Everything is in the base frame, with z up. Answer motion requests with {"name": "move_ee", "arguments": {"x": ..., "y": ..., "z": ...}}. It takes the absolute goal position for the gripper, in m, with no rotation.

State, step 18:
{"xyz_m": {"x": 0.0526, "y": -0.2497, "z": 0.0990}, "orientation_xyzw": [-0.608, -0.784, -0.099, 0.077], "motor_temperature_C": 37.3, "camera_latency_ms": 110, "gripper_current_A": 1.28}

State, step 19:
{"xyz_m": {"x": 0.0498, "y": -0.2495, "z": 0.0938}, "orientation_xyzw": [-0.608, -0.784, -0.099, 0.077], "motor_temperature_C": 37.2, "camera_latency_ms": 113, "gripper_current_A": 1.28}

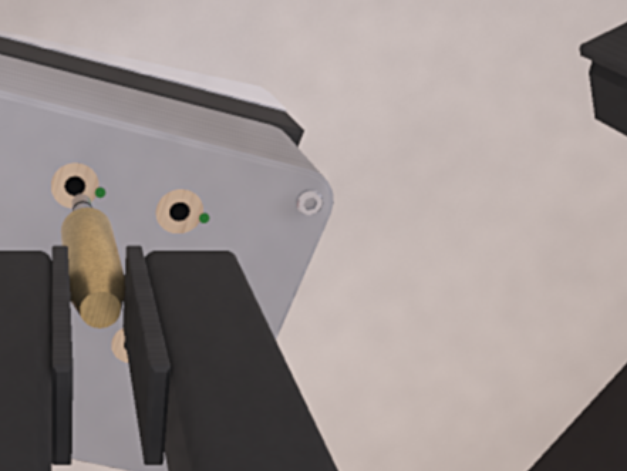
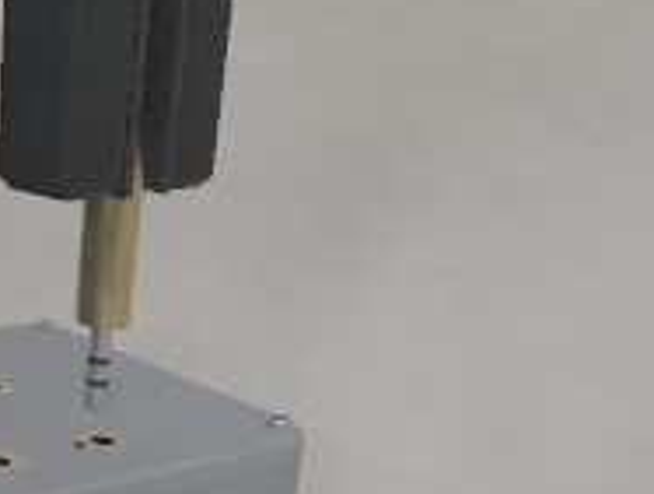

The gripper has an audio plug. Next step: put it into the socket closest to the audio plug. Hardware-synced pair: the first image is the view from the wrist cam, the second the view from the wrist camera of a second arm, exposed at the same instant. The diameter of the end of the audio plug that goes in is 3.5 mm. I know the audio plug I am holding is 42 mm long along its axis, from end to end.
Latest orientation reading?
[-0.608, -0.784, -0.099, 0.077]

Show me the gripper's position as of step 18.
{"x": 0.0526, "y": -0.2497, "z": 0.0990}
